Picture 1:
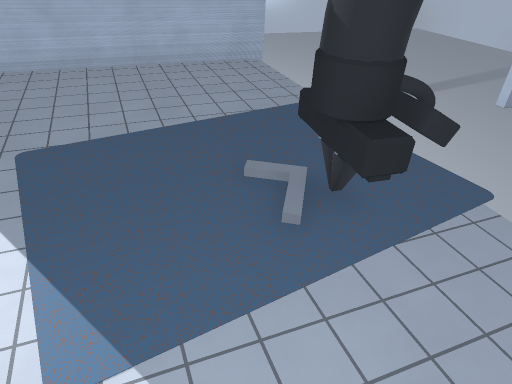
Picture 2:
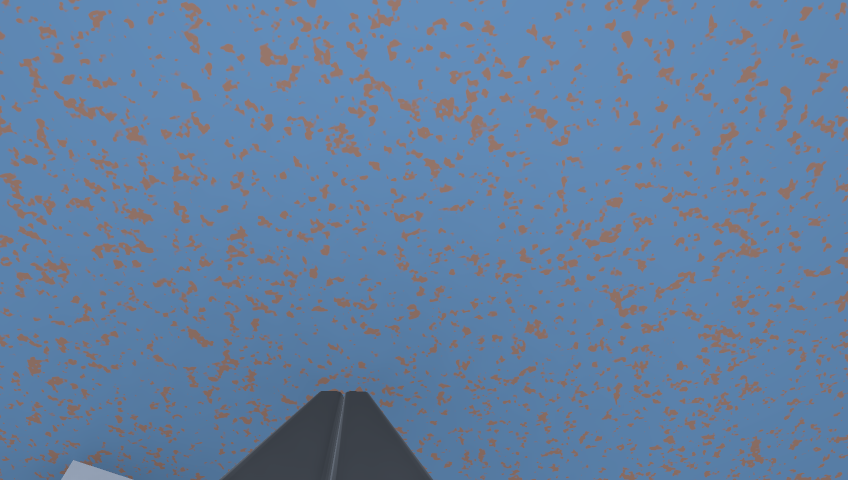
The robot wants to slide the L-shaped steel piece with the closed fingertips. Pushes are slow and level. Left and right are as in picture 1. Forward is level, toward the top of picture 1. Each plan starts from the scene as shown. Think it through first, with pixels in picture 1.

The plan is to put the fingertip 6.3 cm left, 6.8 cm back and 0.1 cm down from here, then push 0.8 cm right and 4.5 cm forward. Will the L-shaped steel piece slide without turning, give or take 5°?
Center of mass: (285, 183)
Path: (276, 230) to (282, 201)
Looking along the push, its line passes 0.1 cm right of the center of mass.
That leaves almost no lever to turn it.
Answer: Yes.

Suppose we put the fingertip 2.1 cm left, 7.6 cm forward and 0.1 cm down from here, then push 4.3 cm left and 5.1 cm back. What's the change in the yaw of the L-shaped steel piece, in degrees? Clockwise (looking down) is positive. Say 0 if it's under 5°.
Center of mass: (285, 183)
Path: (306, 155) to (272, 175)
Looking along the push, its line passes 2.1 cm right of the center of mass.
Pushing on the right turns it counterclockwise.
Answer: -20

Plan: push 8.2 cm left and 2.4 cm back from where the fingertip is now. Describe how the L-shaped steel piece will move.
Center of mass: (285, 183)
Path: (335, 189) to (255, 200)
Looking along the push, its line passes 2.3 cm left of the center of mass.
Pushing on the left turns it clockwise.
Answer: It slides, and turns clockwise by about 45° (seen from above).

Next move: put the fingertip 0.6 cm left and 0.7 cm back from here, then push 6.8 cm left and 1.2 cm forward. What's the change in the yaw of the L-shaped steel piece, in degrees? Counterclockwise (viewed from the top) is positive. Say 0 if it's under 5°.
Center of mass: (285, 183)
Path: (330, 193) to (262, 184)
Looking along the push, its line passes 0.7 cm left of the center of mass.
Pushing on the left turns it clockwise.
Answer: -28

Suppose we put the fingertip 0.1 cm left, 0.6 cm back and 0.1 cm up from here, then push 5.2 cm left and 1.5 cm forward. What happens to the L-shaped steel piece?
Center of mass: (285, 183)
Path: (335, 192) to (283, 182)
The line of the push goes through the center of mass.
That leaves almost no lever to turn it.
Answer: It slides along with almost no turn.

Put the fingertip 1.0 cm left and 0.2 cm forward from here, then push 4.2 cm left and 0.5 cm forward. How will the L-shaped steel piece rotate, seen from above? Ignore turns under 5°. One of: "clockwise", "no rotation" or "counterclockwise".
Center of mass: (285, 183)
Path: (324, 187) to (283, 183)
Looking along the push, its line passes 0.1 cm left of the center of mass.
That leaves almost no lever to turn it.
Answer: no rotation
